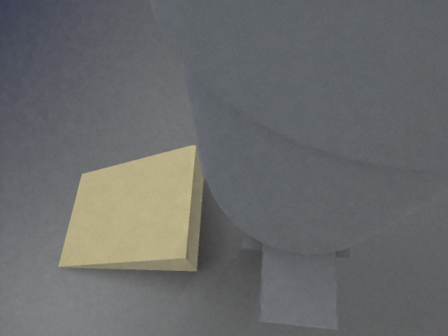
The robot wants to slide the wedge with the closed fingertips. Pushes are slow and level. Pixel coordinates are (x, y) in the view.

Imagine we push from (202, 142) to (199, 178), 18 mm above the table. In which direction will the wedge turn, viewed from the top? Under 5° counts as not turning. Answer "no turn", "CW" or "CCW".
CW
